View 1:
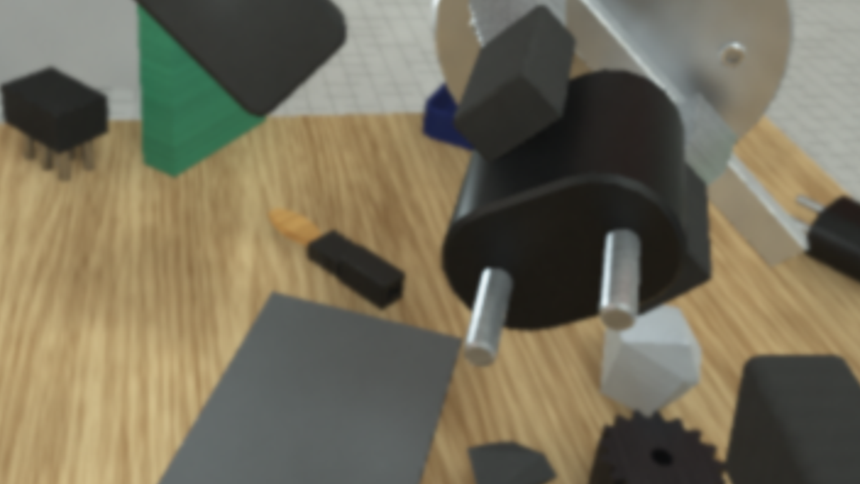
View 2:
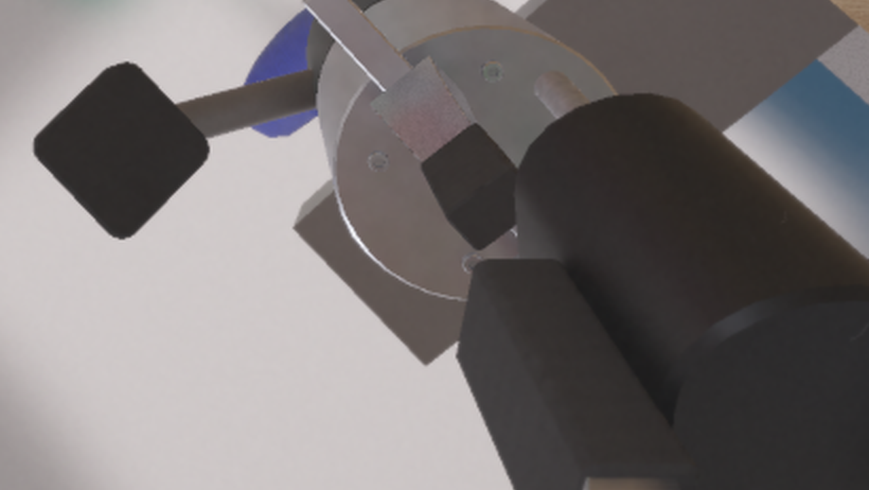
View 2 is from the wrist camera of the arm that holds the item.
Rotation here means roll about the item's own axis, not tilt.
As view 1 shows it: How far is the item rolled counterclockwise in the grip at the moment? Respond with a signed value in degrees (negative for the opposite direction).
-14
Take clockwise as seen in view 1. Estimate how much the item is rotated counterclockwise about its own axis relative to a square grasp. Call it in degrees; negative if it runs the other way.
-14
